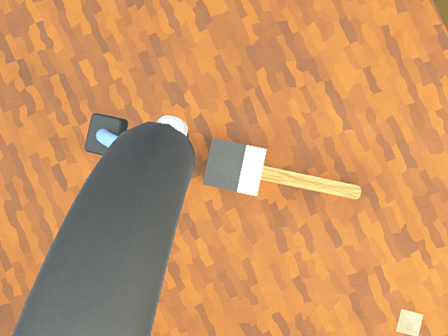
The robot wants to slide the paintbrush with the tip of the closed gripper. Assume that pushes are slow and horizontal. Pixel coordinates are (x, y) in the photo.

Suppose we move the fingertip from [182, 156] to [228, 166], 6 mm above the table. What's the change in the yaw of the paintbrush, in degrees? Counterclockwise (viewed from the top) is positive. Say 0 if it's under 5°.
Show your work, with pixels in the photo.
In the photo, it goes mostly right.
The center of mass is at [262, 172].
The push's line passes through the center of mass.
Pushing right, through the center of mass, slides it with almost no turn.
Answer: 0
